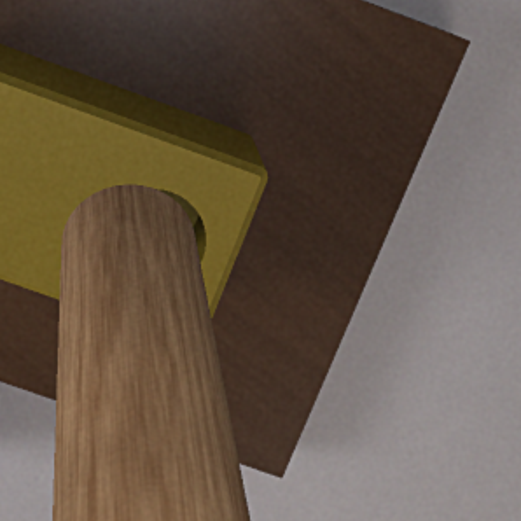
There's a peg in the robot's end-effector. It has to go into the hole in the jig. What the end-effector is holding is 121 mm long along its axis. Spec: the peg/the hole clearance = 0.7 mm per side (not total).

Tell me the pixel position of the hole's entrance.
(153, 240)

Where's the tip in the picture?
(128, 245)

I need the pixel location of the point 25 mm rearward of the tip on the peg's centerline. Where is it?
(134, 316)

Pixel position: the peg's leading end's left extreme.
(61, 246)

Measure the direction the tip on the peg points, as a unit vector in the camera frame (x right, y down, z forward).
[-0.05, -0.41, 0.91]

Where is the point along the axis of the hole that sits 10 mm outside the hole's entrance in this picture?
(153, 252)

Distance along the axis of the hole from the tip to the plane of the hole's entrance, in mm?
68 mm

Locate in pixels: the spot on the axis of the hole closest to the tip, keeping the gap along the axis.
(152, 341)

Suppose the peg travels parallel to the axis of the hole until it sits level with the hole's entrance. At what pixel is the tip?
(135, 165)

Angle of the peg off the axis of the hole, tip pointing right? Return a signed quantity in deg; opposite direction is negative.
-3

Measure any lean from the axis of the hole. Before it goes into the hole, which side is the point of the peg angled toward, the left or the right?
It's angled toward the left.

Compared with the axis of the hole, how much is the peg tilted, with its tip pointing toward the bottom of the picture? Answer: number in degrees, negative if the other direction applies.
-11

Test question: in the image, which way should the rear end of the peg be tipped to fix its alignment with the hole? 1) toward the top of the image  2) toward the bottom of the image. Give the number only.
1

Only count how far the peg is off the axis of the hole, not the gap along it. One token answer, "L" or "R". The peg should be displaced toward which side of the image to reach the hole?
R

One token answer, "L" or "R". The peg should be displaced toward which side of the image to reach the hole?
R

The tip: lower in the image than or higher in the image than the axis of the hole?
Higher

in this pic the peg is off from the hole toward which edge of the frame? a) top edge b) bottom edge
a
